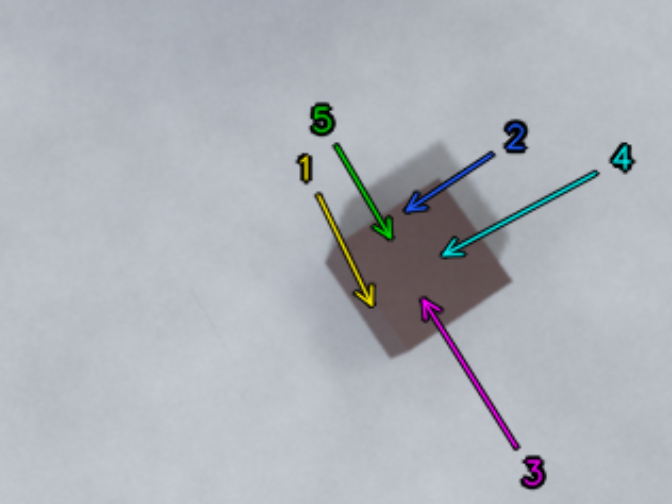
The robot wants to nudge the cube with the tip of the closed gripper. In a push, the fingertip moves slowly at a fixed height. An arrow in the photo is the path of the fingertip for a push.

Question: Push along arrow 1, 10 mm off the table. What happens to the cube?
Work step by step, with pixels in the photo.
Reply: The push goes from [318, 195] to [371, 304].
In the photo, it goes mostly down.
The center of mass is at [413, 271]. Projected to the push's height, it's at [409, 275].
The push's line passes left of the center of mass.
Pushing down, left of the center of mass, turns it counterclockwise.
Answer: It slides, and turns counterclockwise by about 35° (seen from above).
